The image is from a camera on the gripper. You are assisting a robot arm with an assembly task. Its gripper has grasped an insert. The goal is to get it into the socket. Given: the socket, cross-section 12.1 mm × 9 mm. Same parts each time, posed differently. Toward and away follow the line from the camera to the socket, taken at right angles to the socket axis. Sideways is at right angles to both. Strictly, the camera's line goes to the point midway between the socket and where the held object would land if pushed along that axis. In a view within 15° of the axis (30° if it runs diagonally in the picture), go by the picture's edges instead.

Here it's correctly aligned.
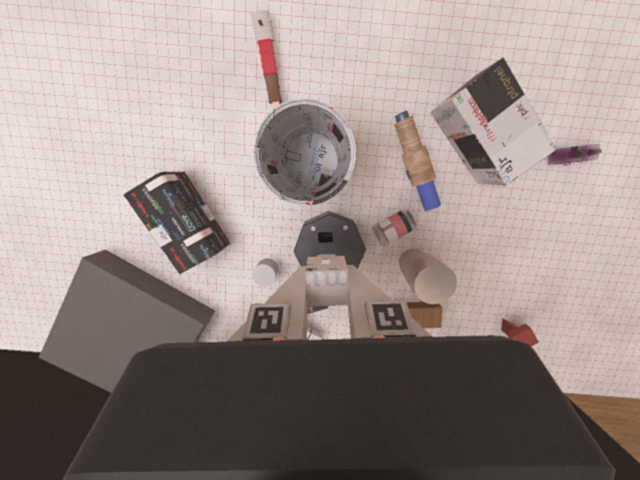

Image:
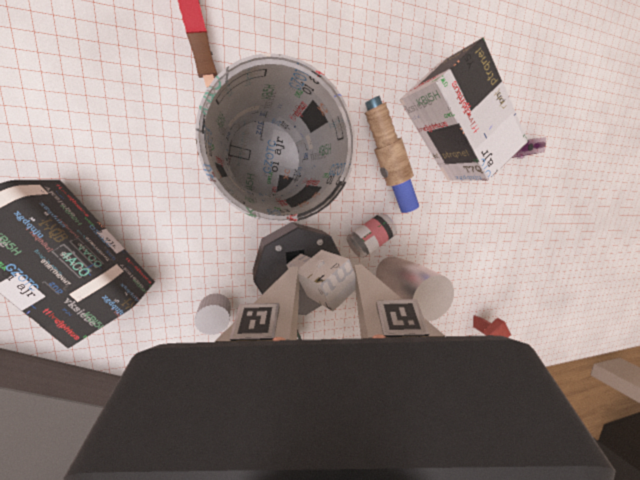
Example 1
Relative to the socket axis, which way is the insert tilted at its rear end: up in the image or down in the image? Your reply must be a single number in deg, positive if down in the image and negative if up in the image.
-1
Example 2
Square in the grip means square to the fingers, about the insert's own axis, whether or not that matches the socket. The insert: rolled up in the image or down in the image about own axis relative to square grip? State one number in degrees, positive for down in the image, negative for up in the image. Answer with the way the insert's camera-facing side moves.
+24
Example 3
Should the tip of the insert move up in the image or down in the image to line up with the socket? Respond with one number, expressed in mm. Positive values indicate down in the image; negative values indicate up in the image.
-0.5
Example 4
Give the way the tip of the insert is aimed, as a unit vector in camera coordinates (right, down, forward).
[-0.60, -0.17, 0.78]

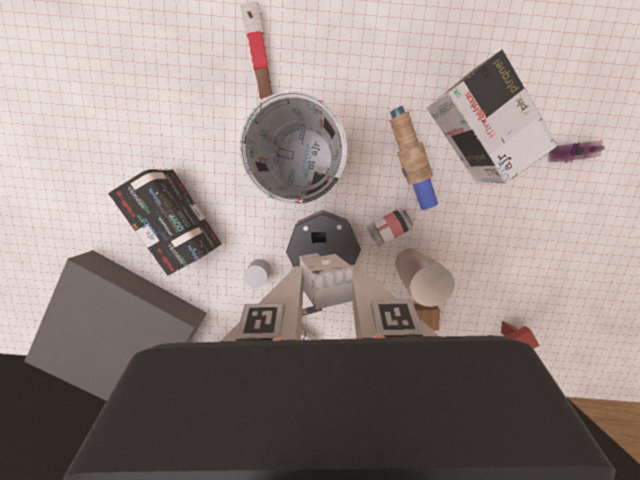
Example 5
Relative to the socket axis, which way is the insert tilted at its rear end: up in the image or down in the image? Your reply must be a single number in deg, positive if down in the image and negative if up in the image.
+1
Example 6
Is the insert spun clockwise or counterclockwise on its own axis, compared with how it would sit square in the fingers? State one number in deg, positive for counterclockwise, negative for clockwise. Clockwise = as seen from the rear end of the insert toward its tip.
+1
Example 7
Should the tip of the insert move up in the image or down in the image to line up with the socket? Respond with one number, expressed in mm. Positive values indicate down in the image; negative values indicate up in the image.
-1.2
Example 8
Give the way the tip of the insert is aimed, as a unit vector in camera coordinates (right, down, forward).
[-0.34, -0.25, 0.90]

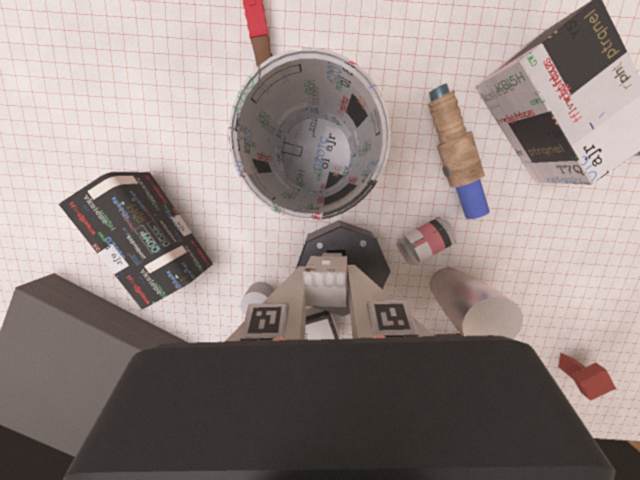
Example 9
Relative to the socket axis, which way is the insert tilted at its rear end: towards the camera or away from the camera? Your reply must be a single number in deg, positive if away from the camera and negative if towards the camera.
+1
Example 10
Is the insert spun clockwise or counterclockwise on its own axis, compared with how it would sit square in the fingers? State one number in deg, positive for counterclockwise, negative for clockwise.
0
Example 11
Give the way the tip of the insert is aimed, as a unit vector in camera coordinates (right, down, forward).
[0.13, -0.28, 0.95]

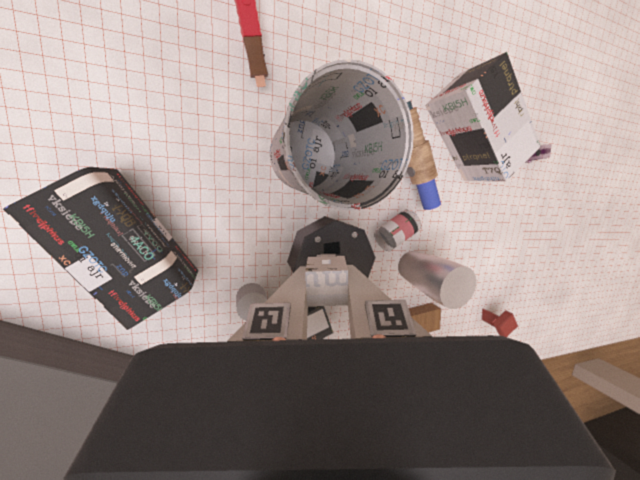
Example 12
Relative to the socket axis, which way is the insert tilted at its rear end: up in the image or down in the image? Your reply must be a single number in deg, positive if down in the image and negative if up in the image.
+1
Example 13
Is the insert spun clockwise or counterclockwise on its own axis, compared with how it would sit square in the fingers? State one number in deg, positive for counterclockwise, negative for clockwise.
0
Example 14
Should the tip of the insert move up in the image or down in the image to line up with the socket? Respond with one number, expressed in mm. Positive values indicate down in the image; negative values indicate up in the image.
-2.4
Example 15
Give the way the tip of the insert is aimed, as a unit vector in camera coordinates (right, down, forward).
[0.01, -0.25, 0.97]

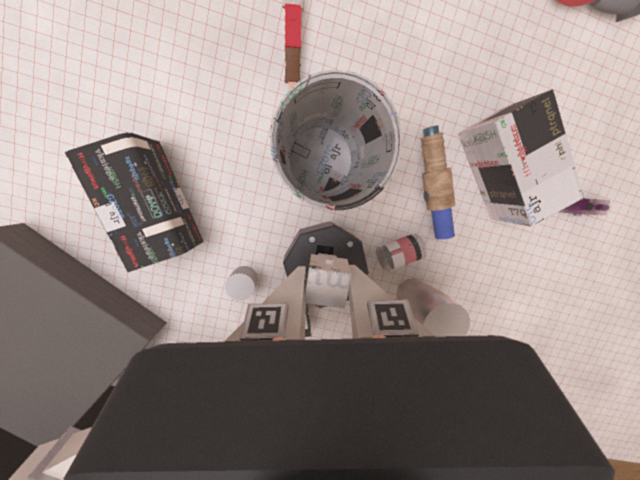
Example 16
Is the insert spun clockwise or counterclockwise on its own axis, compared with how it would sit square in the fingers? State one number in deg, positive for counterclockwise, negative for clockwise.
-10
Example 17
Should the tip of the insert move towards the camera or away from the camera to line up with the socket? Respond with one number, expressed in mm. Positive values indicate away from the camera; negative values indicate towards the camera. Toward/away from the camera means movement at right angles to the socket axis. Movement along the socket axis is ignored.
+1.1
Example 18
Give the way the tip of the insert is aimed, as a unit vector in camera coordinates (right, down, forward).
[0.01, -0.25, 0.97]

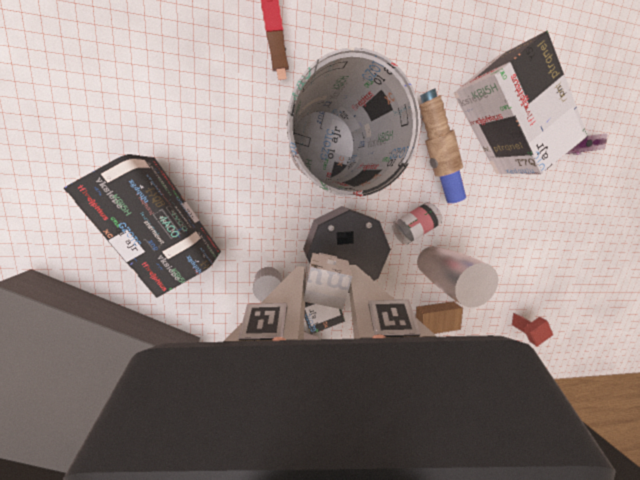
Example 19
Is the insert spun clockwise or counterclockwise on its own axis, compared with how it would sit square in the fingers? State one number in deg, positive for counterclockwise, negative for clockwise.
-15
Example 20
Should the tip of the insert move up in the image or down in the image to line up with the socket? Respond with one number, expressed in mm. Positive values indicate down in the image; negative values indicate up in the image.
-8.6
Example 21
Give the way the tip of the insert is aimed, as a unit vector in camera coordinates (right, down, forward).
[0.01, -0.25, 0.97]

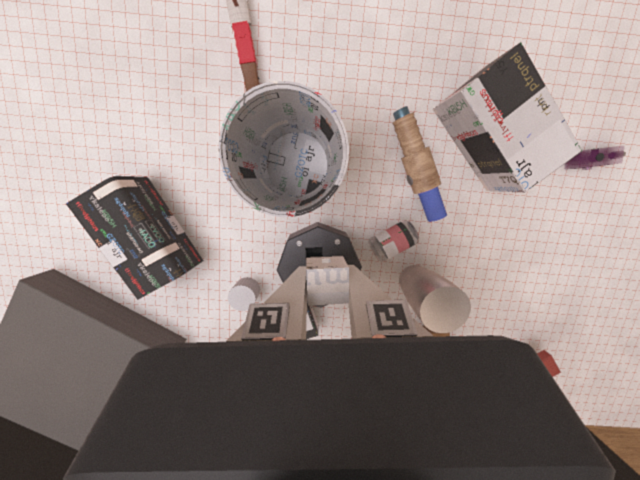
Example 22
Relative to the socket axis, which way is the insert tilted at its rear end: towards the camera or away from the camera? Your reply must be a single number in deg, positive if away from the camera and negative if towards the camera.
-2
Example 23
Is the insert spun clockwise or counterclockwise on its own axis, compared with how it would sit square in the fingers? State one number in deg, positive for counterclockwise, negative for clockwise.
0
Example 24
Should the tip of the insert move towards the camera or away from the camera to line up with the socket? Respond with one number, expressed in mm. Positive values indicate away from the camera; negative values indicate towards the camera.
+0.7
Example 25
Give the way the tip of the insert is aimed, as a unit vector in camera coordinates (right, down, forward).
[-0.04, -0.18, 0.98]
